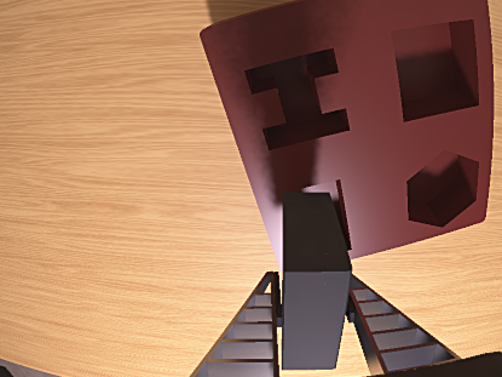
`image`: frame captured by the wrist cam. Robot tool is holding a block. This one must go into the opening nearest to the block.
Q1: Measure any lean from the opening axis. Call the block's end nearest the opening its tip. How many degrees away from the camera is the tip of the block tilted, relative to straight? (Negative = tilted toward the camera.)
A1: 9°

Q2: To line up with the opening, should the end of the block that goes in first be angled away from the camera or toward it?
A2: toward

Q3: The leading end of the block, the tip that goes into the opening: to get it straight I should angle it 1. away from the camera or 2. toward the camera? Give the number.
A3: 2

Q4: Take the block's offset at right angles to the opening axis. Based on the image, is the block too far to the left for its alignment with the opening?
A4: Yes

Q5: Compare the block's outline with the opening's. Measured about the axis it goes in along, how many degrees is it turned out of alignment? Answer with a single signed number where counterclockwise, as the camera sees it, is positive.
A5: -14 degrees

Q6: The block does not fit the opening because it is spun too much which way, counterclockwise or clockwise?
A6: clockwise

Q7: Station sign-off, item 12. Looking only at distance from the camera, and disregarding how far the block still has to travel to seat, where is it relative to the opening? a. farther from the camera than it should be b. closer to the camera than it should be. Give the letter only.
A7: b

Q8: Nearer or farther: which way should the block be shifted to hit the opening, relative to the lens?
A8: Farther
